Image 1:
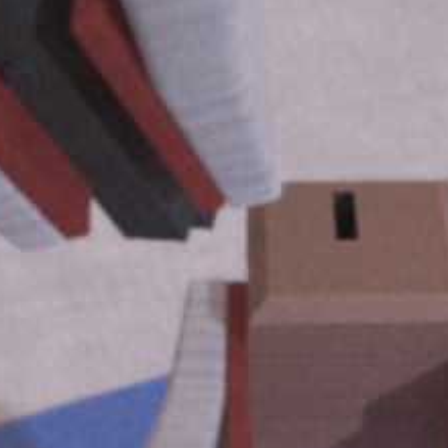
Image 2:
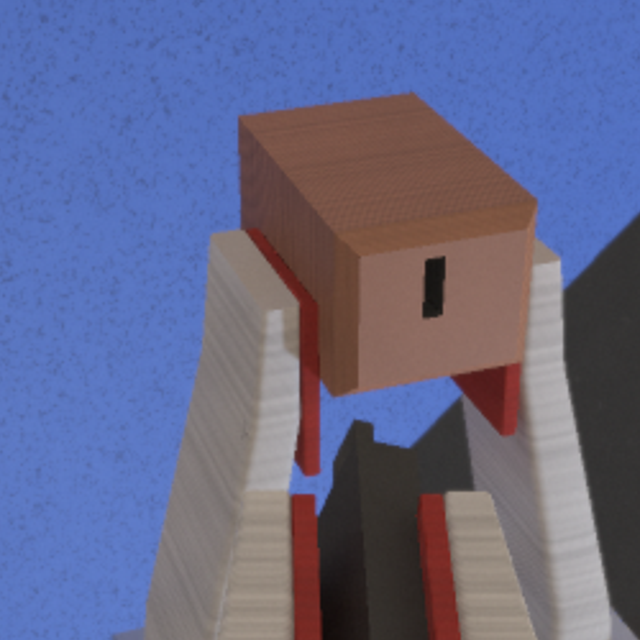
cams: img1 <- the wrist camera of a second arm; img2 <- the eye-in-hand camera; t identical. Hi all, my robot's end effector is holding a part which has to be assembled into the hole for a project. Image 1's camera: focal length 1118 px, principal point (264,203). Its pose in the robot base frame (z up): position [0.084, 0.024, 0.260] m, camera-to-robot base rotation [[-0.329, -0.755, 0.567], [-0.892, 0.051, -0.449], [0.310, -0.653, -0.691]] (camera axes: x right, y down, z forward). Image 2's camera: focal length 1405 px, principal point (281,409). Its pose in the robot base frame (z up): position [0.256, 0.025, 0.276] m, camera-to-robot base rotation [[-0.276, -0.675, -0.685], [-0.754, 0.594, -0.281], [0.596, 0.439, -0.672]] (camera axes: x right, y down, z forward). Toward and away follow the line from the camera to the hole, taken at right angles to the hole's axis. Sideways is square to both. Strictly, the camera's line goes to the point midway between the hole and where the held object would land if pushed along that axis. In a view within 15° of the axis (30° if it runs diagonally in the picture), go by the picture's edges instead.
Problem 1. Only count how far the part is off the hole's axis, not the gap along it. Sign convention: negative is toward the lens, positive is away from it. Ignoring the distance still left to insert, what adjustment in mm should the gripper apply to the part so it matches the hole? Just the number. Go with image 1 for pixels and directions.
10
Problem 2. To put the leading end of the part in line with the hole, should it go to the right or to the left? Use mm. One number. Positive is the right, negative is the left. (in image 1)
14
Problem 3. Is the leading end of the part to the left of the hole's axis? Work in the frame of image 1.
Yes
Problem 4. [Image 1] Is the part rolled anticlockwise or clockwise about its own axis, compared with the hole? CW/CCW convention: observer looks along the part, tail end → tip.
Clockwise
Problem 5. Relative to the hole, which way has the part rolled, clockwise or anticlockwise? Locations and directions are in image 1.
Clockwise
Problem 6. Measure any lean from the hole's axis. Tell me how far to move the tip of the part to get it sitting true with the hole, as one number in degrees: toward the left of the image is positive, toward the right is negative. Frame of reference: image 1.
17°
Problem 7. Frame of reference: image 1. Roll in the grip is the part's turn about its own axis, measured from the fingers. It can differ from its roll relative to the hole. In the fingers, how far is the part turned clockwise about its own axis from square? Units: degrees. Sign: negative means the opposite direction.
16
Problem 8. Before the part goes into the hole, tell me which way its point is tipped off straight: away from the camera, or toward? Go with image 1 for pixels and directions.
Away
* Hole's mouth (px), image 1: (345,215)
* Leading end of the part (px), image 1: (211,198)
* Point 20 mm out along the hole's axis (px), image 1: (354,79)
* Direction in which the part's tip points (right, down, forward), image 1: [0.30, 0.49, 0.82]
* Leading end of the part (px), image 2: (352,442)
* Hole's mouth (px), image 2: (434,288)
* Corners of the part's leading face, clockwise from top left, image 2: (353,417), (373,421), (350,466), (331,462)
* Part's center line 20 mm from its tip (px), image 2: (362,593)
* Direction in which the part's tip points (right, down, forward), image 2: [-0.01, -0.71, 0.71]
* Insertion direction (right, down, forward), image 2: [-0.31, -0.52, 0.80]
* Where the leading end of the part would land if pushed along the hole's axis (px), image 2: (312,382)
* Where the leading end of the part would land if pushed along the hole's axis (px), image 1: (215,281)
